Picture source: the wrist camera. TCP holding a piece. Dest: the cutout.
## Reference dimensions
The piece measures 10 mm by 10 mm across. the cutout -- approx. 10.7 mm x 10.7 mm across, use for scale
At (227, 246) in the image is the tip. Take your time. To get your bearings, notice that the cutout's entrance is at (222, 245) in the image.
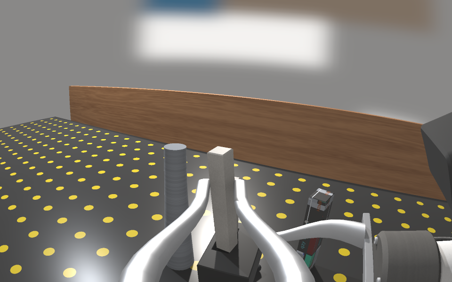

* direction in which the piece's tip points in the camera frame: [0.06, 0.94, 0.34]
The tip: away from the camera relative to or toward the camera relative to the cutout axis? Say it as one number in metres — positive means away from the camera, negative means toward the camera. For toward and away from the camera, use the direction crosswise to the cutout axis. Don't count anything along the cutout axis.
-0.0009
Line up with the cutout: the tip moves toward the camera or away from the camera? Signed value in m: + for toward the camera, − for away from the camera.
-0.0009
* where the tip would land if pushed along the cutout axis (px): (227, 246)
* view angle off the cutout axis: 43°
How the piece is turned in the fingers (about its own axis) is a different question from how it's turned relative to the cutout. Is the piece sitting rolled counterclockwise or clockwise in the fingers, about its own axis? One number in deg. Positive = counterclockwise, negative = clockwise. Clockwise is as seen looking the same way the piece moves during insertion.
-31
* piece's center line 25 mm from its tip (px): (224, 216)
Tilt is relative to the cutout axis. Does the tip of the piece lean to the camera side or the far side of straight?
It leans to the camera side, by 3°.
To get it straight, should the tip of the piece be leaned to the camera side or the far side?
Lean it 3° to the far side.
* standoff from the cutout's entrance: 0.0005 m
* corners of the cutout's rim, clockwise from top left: (217, 238), (232, 242), (227, 253), (212, 249)
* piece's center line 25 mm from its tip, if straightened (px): (227, 217)
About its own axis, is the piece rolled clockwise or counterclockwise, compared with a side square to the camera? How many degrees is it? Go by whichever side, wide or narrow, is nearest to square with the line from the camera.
35° clockwise
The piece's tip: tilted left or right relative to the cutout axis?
right
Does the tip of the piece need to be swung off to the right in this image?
No.
